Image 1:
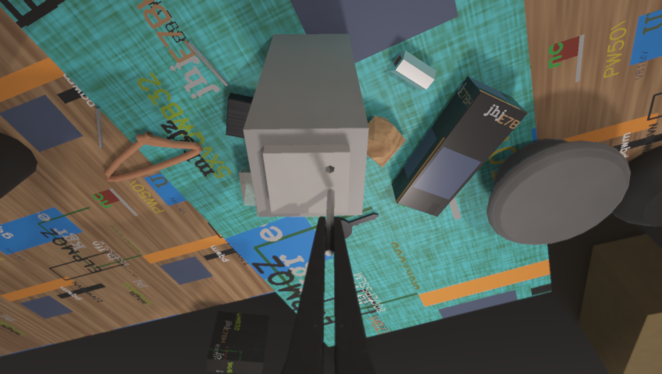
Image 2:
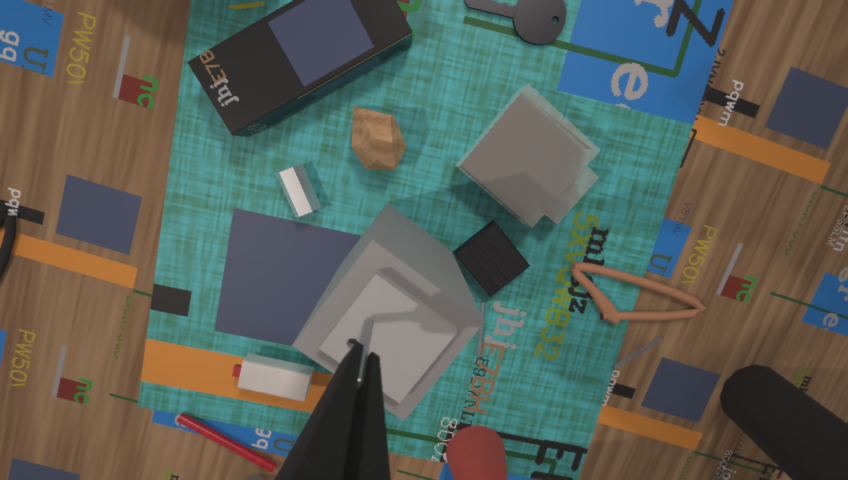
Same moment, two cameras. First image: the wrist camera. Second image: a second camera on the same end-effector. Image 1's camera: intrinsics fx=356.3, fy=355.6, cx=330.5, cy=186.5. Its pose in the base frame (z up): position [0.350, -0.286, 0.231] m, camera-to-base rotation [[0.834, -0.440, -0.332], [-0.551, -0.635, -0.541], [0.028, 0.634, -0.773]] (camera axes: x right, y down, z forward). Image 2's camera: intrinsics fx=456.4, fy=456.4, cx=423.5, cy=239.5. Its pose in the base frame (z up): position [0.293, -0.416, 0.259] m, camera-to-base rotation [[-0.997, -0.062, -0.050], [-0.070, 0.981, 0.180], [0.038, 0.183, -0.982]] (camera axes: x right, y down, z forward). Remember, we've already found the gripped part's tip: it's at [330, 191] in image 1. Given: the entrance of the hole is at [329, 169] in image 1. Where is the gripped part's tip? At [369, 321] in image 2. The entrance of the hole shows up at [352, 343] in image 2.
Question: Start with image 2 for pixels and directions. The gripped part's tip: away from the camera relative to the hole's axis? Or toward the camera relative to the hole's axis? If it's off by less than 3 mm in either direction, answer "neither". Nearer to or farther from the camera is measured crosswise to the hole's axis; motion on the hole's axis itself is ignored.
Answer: Toward

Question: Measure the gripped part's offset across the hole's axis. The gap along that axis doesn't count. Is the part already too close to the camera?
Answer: Yes

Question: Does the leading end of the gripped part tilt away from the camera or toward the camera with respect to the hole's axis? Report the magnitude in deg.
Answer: Toward, 5 degrees

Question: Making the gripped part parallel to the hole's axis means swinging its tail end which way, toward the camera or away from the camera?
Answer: Toward

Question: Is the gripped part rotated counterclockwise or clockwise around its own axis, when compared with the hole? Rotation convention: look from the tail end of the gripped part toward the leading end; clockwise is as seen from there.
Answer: Clockwise

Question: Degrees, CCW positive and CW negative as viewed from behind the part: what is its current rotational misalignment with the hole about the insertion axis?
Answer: -10°

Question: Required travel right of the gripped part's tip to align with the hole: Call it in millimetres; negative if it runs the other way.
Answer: -3

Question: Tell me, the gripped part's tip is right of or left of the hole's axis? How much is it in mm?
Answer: Right, 3 mm
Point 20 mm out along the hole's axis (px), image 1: [331, 204]
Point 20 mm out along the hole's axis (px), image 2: [343, 372]
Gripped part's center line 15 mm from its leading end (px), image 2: [364, 345]
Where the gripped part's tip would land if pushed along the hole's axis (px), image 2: [369, 319]
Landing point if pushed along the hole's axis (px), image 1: [330, 189]
